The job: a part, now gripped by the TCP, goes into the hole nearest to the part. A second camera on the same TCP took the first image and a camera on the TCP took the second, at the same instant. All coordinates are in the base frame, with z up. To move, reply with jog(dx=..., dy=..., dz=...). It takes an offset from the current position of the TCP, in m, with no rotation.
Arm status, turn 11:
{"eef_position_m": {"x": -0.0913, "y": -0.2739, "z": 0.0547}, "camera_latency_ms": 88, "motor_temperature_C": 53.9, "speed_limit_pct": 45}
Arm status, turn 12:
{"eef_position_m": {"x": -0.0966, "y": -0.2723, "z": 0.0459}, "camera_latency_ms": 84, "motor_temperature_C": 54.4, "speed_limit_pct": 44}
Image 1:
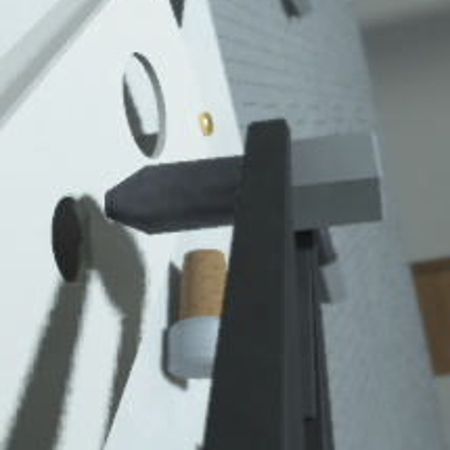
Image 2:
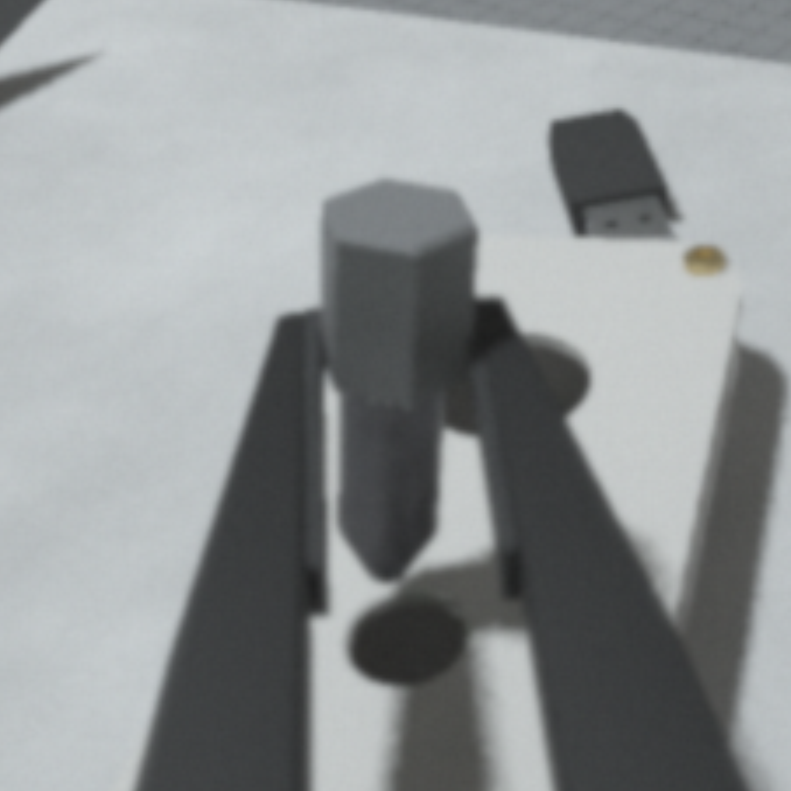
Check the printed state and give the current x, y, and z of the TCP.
{"x": -0.0966, "y": -0.2723, "z": 0.0459}
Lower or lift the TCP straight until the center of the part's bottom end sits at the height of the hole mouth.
jog(dx=0.0000, dy=0.0000, dz=-0.0052)
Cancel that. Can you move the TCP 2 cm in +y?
jog(dx=0.0000, dy=0.0200, dz=0.0000)
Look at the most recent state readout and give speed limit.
44%
